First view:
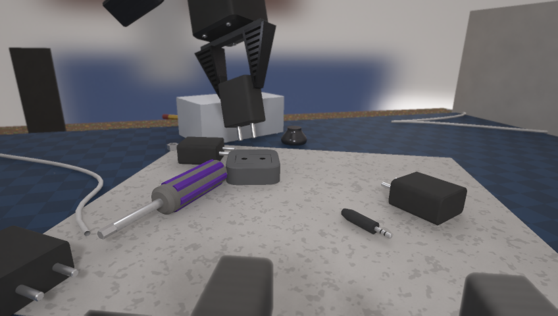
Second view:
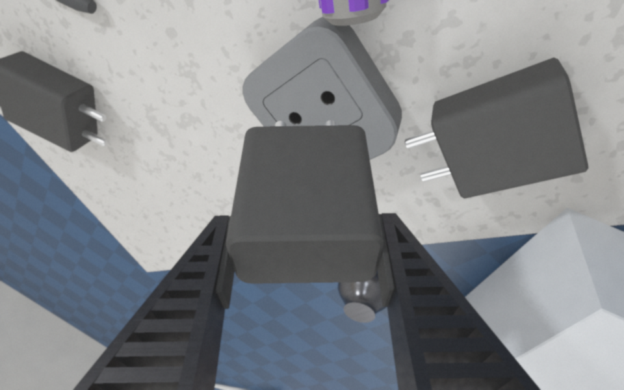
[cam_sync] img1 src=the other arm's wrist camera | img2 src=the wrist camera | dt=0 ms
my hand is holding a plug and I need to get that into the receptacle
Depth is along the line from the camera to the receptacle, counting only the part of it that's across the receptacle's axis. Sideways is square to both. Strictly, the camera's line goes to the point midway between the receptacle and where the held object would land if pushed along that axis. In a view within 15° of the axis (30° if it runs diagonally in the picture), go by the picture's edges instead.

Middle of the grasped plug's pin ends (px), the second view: (305, 124)
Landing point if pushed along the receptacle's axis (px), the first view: (247, 158)
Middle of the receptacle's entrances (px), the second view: (310, 108)
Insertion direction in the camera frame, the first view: [-0.02, 0.95, 0.32]
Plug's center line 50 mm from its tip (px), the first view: (239, 90)
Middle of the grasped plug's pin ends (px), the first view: (247, 139)

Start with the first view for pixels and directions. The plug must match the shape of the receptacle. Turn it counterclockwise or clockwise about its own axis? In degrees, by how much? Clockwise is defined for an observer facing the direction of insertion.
Counterclockwise, 39.1°
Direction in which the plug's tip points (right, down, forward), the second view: [-0.01, -0.75, 0.66]
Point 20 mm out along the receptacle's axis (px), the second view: (295, 130)
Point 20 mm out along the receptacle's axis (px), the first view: (253, 140)
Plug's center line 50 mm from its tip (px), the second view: (305, 231)
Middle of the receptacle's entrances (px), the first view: (253, 158)

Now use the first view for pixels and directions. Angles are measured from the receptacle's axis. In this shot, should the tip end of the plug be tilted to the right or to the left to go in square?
It should be tilted to the left.

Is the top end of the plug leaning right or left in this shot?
Left.

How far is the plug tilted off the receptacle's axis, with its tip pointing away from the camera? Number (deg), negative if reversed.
-18.8

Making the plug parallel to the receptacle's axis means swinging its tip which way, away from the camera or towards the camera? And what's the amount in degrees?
Away, 18.8°
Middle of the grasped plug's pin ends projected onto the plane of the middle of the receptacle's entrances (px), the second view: (321, 101)

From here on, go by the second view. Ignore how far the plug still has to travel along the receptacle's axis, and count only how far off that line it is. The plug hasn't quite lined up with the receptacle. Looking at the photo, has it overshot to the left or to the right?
It has overshot to the right.

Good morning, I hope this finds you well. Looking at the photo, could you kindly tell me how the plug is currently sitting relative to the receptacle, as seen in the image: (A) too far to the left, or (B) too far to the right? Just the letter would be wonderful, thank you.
B

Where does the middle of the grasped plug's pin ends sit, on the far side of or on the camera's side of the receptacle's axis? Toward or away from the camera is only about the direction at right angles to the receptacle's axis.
Camera's side

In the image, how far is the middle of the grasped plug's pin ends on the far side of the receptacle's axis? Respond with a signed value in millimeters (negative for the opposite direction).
-5.8
